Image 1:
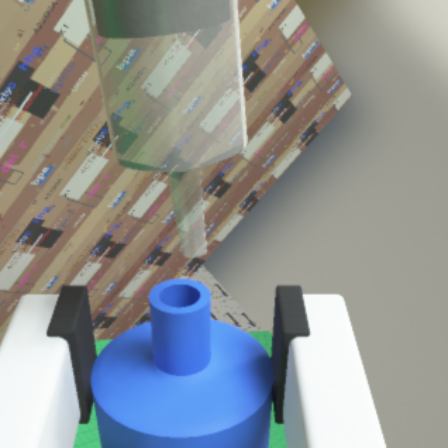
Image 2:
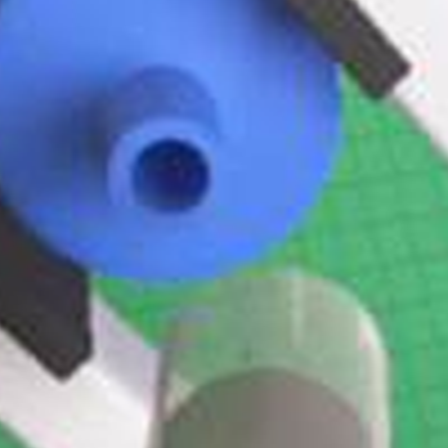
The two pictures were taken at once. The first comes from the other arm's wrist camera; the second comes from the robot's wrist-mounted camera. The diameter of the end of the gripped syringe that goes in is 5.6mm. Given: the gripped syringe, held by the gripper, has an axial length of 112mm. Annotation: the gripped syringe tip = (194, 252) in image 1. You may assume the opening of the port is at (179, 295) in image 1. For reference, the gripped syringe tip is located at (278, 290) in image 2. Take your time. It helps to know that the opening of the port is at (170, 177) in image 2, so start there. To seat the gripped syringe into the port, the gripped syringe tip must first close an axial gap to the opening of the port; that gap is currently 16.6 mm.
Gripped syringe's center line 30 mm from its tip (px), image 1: (170, 73)
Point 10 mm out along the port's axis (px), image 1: (178, 253)
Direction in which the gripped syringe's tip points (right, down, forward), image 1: [0.10, 0.82, 0.56]
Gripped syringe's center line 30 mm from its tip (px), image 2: (269, 432)
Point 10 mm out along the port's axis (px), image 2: (176, 214)
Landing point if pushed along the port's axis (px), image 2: (262, 225)
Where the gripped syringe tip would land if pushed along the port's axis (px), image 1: (195, 326)
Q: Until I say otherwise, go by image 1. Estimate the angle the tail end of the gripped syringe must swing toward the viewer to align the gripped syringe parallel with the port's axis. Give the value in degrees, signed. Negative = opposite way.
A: 5
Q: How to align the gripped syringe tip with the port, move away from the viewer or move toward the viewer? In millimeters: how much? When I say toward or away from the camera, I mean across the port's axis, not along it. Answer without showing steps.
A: Away, 10.9 mm
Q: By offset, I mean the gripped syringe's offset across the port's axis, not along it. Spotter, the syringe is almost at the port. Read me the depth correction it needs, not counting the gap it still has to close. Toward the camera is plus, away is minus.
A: -10.9 mm
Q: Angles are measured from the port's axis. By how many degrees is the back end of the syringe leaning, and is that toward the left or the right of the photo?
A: 6°, toward the left.
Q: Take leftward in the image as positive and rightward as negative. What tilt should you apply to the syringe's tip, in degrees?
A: 6°
